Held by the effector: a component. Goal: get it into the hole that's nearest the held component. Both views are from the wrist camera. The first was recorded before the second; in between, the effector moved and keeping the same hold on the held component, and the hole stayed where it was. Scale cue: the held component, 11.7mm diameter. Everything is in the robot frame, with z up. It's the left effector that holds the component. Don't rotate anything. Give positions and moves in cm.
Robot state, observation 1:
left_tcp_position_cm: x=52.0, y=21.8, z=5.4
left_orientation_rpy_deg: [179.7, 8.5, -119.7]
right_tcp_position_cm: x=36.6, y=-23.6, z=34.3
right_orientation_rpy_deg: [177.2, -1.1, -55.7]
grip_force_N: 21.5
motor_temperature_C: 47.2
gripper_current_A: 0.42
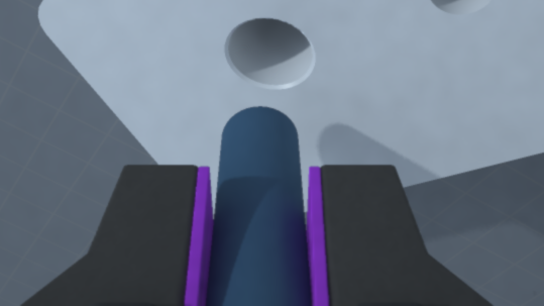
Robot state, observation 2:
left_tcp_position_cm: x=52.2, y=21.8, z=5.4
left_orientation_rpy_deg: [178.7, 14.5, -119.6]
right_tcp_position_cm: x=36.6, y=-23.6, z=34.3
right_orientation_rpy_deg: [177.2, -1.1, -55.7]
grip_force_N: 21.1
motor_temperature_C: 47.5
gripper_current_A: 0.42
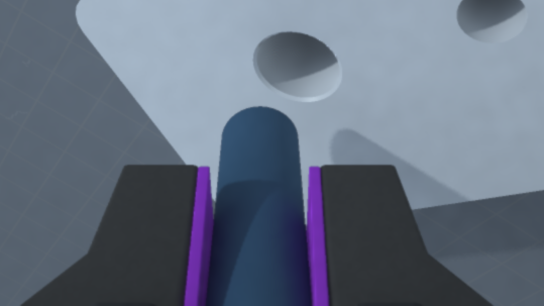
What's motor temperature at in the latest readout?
47.5 C

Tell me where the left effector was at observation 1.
x=52.0, y=21.8, z=5.4
